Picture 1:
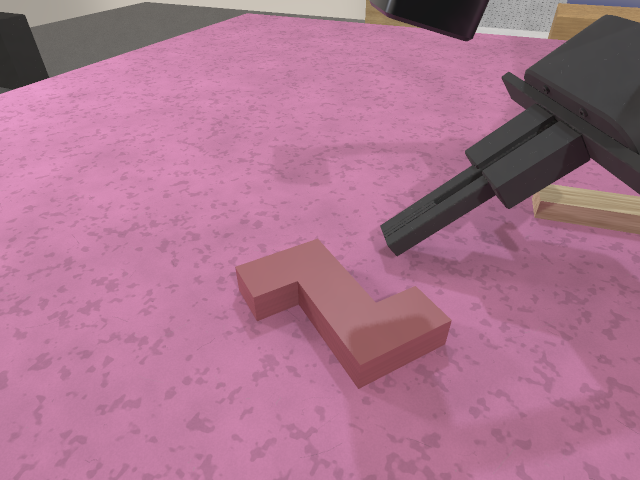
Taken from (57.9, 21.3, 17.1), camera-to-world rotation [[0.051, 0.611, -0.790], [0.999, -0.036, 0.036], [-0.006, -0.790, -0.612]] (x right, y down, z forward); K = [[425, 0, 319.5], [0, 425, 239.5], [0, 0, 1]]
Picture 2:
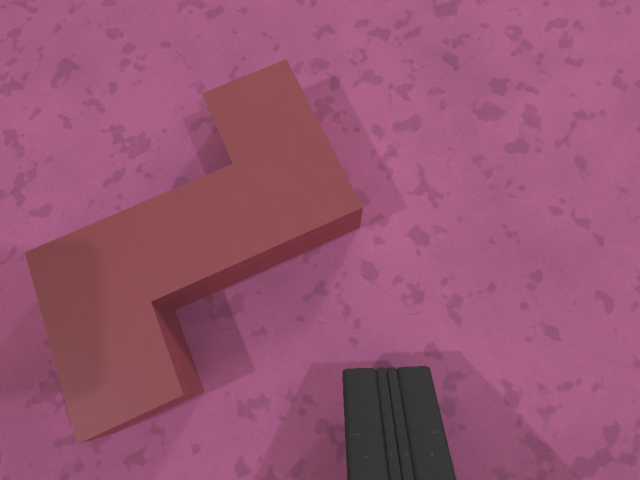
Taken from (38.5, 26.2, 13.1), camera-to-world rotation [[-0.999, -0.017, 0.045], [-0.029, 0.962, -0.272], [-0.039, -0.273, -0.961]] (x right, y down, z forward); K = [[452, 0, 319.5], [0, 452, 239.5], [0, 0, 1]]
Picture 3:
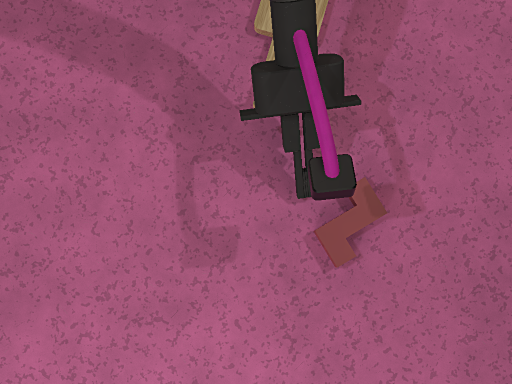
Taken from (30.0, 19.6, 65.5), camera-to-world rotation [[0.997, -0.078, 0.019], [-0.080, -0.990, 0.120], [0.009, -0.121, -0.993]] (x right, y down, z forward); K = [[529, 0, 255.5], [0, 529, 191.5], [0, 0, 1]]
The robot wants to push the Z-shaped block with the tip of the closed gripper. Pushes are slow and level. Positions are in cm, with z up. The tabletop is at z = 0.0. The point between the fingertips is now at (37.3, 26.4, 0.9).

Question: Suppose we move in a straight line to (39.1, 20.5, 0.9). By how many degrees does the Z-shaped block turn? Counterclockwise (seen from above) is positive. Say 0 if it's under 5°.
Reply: 24

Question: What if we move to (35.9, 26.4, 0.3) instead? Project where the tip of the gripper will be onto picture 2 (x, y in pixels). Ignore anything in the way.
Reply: (437, 381)
